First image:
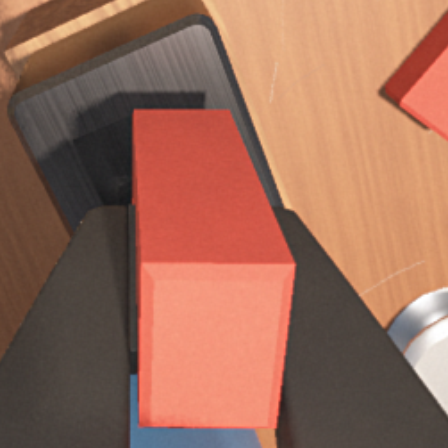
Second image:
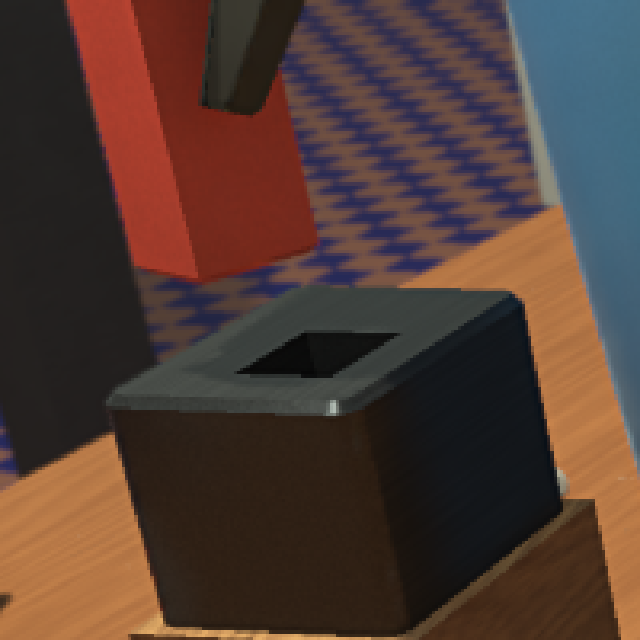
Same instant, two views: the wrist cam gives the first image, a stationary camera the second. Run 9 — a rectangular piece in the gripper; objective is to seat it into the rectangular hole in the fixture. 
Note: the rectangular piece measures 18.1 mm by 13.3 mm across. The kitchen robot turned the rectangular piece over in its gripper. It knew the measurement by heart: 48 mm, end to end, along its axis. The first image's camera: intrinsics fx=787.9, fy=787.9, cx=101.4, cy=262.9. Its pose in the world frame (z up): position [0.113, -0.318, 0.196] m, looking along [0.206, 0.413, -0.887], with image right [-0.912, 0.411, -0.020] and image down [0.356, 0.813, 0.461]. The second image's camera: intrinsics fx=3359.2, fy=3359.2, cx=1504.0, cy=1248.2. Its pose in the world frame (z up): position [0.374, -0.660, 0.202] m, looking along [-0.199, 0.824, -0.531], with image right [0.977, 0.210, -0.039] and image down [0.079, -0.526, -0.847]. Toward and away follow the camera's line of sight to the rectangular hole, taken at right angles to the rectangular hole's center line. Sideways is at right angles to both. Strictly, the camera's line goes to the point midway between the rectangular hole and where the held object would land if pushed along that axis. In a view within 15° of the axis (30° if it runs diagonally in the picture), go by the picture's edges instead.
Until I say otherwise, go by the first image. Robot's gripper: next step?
Turn the rectangular piece 24 deg anticlockwise, as seen from its back end. Shift the rectangular piece 6.8 mm to the left and 4.7 mm away from the viewer. Then slide it straight in.
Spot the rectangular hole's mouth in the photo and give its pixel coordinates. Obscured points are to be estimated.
(134,173)
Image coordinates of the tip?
(178,168)
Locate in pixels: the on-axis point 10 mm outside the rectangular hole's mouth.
(135,197)
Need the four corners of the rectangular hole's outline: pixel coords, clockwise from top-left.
(71,140), (151,106), (194,206), (118,236)
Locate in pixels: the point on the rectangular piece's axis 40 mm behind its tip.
(204,309)
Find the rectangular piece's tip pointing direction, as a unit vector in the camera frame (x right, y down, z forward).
[0.02, -0.46, 0.89]
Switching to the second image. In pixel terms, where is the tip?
(229,262)
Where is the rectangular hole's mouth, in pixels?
(318,353)
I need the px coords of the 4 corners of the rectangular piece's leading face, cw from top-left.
(149,272), (255,241), (309,252), (203,284)
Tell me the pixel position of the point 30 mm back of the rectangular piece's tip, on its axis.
(170,16)
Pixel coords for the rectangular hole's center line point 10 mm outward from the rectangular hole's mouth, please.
(300,276)
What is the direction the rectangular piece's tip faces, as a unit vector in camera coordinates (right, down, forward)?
[0.04, 0.85, 0.53]
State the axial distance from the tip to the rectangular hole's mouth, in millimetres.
12.3 mm
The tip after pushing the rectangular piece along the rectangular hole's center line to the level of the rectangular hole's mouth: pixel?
(252,358)
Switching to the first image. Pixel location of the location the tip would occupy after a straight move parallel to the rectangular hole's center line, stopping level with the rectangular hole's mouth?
(173,141)
